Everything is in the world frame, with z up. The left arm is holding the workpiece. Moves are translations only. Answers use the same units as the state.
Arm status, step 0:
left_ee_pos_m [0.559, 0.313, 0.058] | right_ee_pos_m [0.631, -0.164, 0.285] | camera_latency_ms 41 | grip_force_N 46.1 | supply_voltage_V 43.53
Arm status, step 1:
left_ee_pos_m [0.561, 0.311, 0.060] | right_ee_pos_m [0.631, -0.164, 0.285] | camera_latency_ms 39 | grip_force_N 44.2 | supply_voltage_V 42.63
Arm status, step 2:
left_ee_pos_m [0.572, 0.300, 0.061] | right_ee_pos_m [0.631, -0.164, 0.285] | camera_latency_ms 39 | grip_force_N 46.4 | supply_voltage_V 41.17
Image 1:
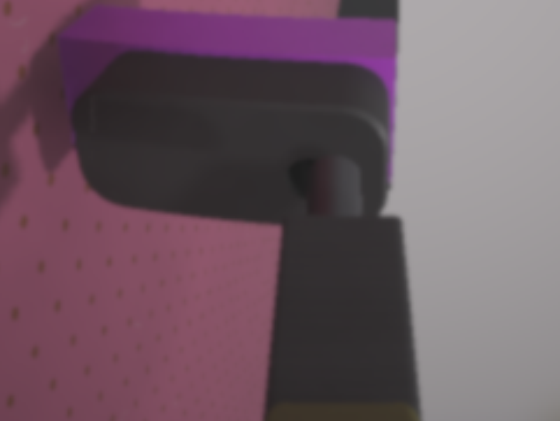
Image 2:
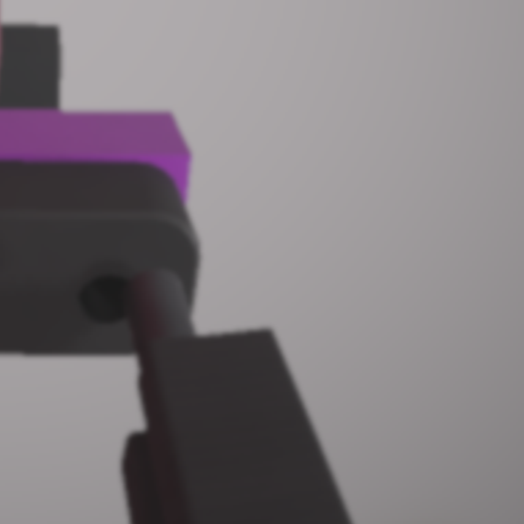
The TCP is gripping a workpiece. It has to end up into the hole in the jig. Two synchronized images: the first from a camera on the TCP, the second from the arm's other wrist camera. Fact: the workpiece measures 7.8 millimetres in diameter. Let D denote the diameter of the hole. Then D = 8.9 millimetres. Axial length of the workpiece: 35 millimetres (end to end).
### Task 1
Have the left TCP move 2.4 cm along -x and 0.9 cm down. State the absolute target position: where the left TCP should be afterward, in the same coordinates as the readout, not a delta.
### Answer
[0.548, 0.300, 0.052]
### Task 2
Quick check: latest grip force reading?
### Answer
46.4 N
